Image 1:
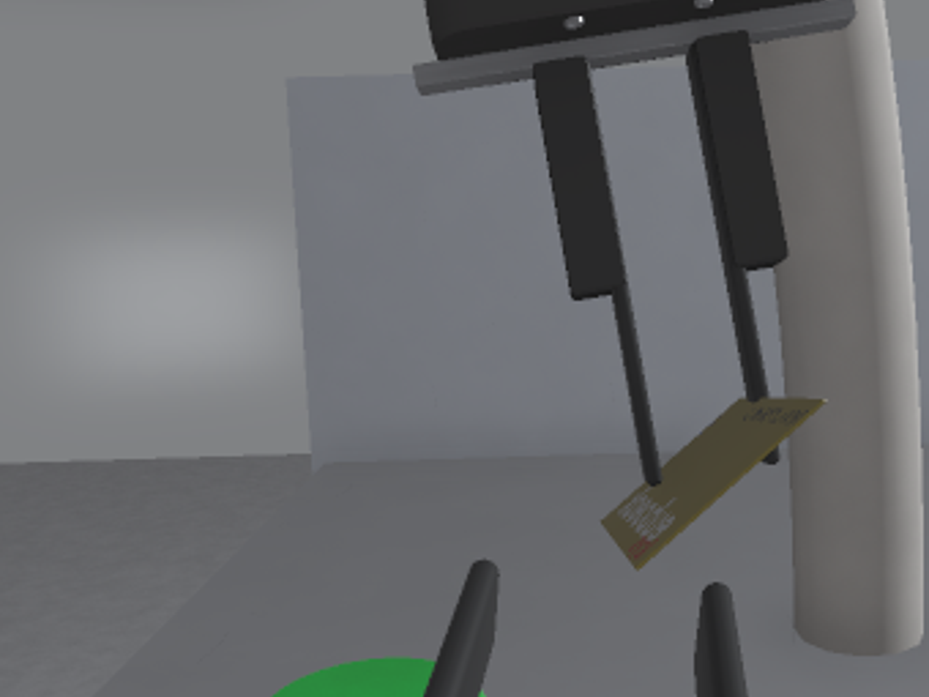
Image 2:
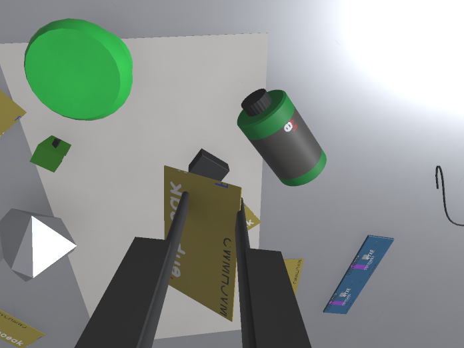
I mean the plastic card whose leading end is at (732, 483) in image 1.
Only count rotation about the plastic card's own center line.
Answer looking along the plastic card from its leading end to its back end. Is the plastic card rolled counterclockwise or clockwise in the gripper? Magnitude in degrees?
31 degrees counterclockwise
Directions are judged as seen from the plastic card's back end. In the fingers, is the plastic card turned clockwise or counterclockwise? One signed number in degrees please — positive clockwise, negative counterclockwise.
31
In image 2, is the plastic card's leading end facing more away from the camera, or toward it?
Away
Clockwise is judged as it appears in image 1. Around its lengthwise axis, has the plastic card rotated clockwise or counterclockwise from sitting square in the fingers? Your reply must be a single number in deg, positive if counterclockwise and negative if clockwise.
31
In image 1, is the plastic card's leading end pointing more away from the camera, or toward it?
Toward
